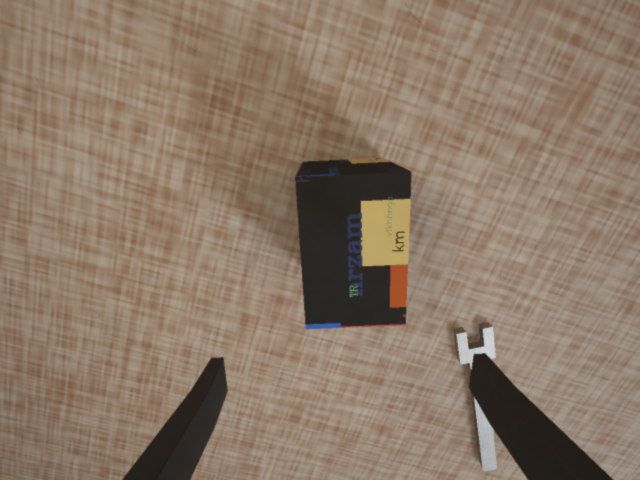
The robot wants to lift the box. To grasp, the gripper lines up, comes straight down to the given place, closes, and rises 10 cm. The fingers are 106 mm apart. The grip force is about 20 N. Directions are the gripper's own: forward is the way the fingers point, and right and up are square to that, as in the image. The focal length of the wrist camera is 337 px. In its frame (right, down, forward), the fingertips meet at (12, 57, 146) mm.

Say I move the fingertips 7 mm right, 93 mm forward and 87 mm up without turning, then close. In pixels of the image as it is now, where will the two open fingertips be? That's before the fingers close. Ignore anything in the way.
(262, 152) and (436, 148)

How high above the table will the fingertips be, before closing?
48 mm

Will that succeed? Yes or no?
No

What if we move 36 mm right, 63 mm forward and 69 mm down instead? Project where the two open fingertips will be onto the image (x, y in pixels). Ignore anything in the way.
(315, 392) and (472, 390)

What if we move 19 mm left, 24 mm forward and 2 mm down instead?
(201, 345) and (412, 342)

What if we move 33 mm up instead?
(217, 307) and (481, 303)

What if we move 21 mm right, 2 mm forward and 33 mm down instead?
(279, 430) and (506, 427)

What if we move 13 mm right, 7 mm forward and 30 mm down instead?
(262, 415) and (484, 412)

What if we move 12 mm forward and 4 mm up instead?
(231, 350) and (461, 346)

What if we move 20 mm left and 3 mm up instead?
(178, 368) and (425, 365)

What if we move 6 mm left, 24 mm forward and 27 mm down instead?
(232, 384) and (433, 381)
